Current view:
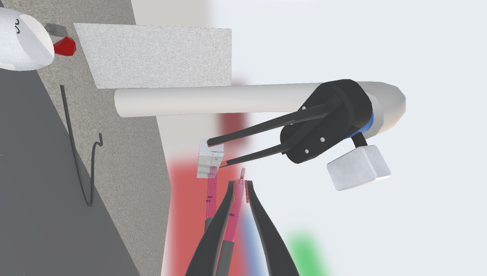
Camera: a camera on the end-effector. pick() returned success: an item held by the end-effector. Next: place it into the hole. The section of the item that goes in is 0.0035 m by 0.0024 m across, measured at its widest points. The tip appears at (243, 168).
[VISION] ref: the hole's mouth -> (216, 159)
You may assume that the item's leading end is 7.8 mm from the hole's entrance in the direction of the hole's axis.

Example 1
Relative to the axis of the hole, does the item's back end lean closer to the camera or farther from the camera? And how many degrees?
2° closer
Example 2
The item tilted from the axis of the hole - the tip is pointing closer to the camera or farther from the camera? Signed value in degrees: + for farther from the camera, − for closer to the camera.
2
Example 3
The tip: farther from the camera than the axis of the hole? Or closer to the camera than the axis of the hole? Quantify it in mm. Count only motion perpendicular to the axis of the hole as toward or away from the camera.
Hard to tell from this view: probably between 7.0 mm closer and 3.0 mm farther. I'd look again from closer, or from another side.
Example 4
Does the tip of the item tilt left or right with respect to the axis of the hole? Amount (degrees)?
13° right
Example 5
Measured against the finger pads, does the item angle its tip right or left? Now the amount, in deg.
12° right
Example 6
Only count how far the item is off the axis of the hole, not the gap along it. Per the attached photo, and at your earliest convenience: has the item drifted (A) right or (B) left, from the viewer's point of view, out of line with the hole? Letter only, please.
A
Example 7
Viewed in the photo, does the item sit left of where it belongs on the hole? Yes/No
No
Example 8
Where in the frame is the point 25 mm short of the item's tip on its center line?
(237, 197)
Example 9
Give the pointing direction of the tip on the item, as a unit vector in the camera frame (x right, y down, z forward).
[0.19, -0.86, 0.48]
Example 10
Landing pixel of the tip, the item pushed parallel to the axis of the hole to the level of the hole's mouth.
(243, 159)
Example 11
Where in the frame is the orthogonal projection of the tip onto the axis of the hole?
(215, 168)
